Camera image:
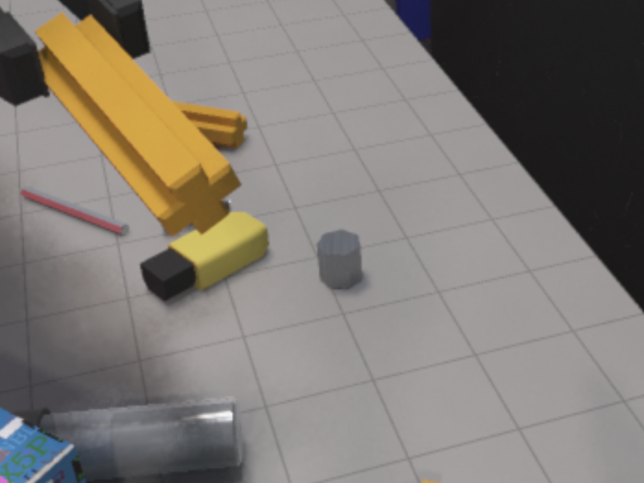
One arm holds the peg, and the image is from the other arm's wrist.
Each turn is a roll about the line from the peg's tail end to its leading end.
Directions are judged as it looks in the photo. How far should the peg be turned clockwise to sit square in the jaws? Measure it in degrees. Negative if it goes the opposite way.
17
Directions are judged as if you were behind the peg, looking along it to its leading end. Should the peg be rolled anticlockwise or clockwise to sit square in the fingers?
Anticlockwise
